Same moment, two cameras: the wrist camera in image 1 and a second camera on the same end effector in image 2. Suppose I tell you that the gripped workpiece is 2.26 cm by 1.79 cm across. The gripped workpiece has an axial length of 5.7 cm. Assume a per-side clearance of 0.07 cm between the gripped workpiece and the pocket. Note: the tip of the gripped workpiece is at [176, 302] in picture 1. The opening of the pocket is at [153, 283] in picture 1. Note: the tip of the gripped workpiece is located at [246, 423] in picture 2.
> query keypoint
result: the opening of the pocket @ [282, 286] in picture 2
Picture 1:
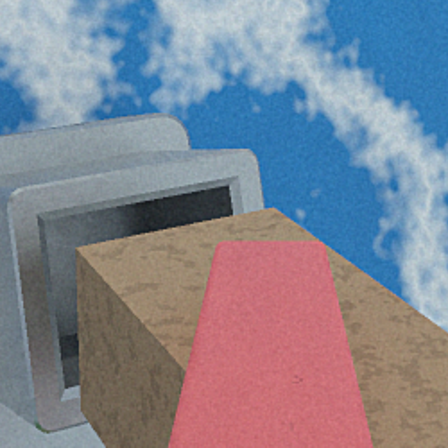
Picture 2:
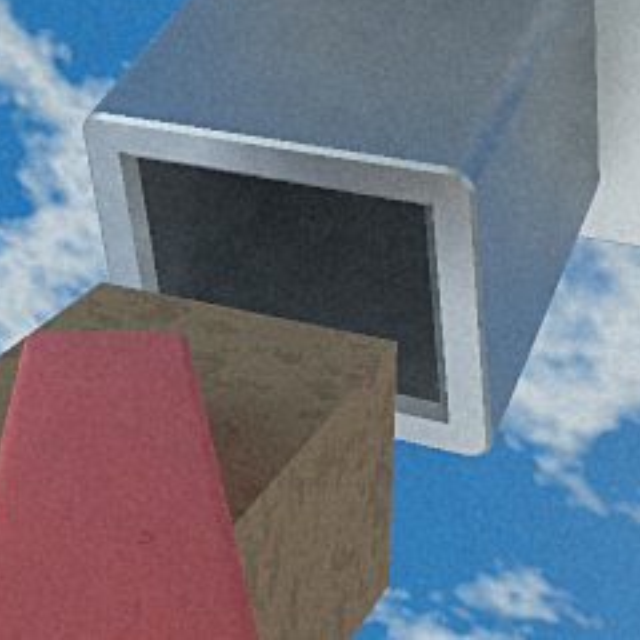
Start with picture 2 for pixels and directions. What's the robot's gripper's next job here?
Swing the gripped workpiece's tail end 8° to the right and 16° further from the camera, pivoting on its tip. Move the gripped workpiece 3 mm to the left and 2 mm further from the camera. Then push it straight in.
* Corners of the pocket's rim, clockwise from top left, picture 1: [46, 220], [232, 185], [254, 341], [67, 390]
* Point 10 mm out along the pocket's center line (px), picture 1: [186, 291]
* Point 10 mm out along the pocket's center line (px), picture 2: [232, 368]
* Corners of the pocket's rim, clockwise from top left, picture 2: [131, 163], [420, 212], [436, 411], [162, 351]
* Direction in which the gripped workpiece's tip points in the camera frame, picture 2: [0.47, -0.16, 0.87]
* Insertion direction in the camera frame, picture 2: [0.45, -0.46, 0.77]
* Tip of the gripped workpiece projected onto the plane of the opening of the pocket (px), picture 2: [321, 293]
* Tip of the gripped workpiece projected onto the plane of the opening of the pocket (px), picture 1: [128, 289]
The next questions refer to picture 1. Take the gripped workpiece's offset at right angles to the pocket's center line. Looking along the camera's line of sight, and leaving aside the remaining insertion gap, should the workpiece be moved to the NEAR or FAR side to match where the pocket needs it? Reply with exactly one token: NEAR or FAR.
FAR
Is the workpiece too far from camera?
No
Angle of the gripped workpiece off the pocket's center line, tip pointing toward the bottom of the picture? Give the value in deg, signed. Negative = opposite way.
-16
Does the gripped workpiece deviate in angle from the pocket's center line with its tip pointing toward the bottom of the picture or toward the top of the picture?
Up
